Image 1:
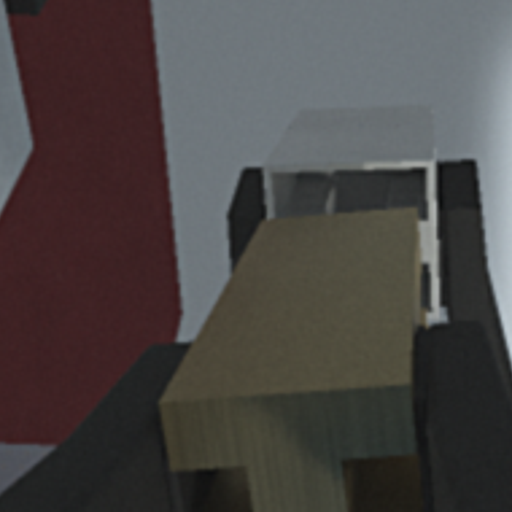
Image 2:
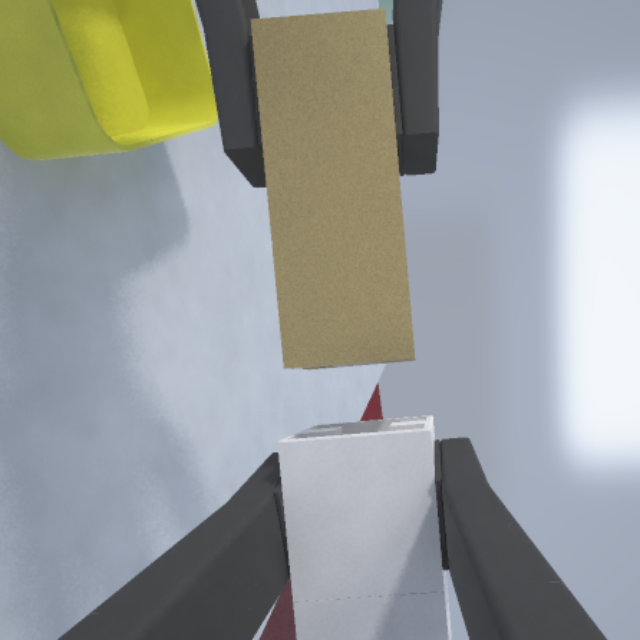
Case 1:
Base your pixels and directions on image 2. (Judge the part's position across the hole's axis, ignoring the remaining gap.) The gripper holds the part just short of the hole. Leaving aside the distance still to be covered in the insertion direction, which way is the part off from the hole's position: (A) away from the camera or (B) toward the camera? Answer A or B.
B
